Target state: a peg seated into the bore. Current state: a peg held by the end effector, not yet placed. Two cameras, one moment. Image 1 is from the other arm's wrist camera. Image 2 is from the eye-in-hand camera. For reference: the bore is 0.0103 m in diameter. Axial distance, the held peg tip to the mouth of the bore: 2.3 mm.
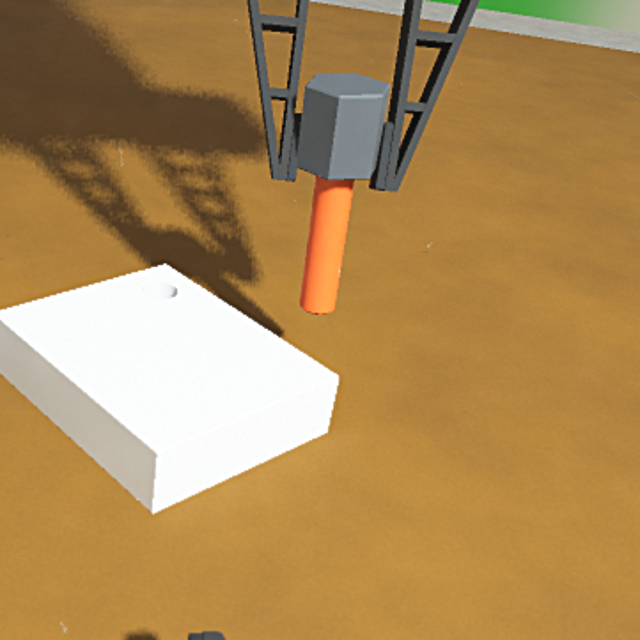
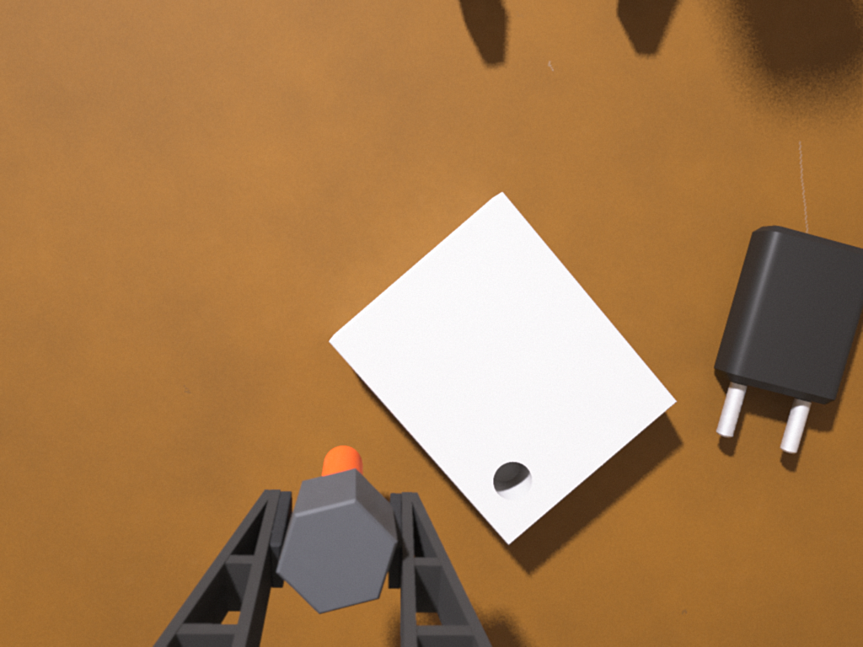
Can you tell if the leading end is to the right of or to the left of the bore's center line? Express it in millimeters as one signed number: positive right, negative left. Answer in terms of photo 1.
43.8
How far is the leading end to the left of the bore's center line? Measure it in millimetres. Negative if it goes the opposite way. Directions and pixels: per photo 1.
-43.8
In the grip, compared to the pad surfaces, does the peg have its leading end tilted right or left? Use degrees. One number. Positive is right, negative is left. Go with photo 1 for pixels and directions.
2
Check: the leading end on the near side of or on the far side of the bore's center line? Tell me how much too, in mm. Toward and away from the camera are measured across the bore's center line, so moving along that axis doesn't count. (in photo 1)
near side, 2.2 mm
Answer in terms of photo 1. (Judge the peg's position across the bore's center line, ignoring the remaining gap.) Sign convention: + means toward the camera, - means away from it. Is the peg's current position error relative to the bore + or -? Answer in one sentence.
The error is +.
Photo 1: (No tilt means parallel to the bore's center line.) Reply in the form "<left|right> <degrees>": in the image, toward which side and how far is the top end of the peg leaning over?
left 2
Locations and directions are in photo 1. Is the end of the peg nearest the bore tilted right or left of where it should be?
right
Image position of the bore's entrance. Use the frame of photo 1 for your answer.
(160, 290)
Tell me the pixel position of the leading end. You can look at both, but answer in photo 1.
(316, 307)
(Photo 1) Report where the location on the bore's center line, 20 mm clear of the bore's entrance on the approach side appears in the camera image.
(165, 224)
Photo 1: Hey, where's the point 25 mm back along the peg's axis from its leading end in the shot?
(328, 222)
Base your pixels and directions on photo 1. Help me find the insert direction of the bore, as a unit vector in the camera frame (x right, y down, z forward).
[-0.09, 0.80, 0.59]
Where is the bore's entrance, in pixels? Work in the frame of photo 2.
(512, 480)
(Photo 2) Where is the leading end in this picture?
(343, 464)
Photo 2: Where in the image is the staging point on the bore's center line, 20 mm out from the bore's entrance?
(526, 505)
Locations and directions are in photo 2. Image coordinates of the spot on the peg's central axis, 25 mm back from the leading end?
(341, 494)
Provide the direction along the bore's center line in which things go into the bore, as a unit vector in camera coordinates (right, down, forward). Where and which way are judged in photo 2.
[-0.05, -0.08, 0.99]
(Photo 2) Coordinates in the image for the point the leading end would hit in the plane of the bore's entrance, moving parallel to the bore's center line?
(343, 461)
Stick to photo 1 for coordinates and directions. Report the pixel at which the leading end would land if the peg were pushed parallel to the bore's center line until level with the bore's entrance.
(315, 314)
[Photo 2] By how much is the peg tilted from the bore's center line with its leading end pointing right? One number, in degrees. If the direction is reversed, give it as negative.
-2
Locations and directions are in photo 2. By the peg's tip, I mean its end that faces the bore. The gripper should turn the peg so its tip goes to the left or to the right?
So the tip goes to the right.
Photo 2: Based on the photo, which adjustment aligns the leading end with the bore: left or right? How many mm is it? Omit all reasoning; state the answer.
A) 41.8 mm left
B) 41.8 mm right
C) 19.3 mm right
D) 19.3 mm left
B
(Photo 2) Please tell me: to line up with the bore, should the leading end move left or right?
right
